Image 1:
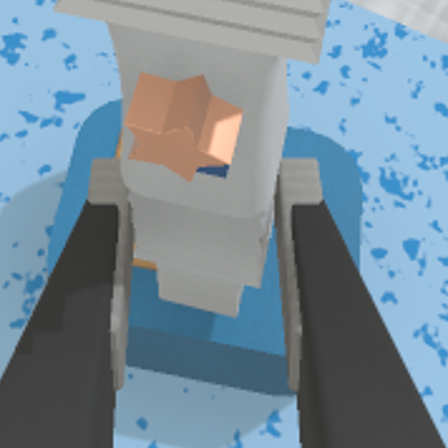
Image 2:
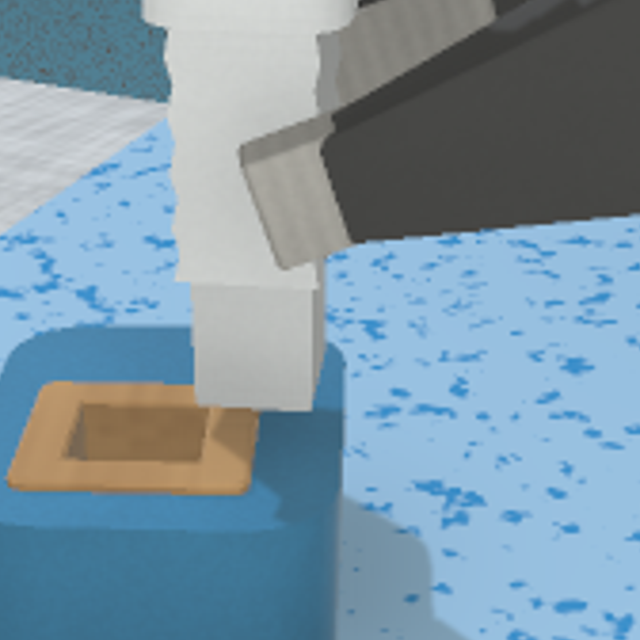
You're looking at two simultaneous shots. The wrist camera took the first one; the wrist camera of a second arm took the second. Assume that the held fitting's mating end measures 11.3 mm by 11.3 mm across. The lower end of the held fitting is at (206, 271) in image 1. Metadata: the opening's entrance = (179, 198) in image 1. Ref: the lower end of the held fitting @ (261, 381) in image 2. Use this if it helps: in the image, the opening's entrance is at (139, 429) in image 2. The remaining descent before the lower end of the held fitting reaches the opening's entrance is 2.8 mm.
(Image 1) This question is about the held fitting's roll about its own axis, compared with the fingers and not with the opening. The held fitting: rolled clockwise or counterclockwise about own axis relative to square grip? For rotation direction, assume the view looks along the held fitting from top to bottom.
Clockwise
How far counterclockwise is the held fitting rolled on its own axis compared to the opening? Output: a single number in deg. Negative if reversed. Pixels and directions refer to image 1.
-5
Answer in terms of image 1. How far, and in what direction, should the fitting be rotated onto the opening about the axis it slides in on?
5 degrees counterclockwise
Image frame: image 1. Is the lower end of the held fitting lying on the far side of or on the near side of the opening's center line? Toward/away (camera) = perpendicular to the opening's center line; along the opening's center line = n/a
Near side
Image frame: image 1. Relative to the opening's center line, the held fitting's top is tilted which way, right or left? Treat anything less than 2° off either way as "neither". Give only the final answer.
Left
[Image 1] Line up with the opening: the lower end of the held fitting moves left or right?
Left
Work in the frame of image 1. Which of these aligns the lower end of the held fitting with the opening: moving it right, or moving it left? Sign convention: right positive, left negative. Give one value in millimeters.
-6
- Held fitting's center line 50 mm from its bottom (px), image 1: (206, 80)
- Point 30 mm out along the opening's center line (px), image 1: (196, 96)
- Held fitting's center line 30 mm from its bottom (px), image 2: (257, 83)
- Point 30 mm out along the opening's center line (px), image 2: (125, 121)
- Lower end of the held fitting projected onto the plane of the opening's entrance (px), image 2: (261, 407)
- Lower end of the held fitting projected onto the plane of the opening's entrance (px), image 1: (205, 279)
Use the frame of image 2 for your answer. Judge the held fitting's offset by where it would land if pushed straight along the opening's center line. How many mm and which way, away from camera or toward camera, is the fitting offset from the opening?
5 mm away from the camera.
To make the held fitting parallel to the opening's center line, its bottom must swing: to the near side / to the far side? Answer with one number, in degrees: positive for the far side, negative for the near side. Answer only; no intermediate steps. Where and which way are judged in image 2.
-6
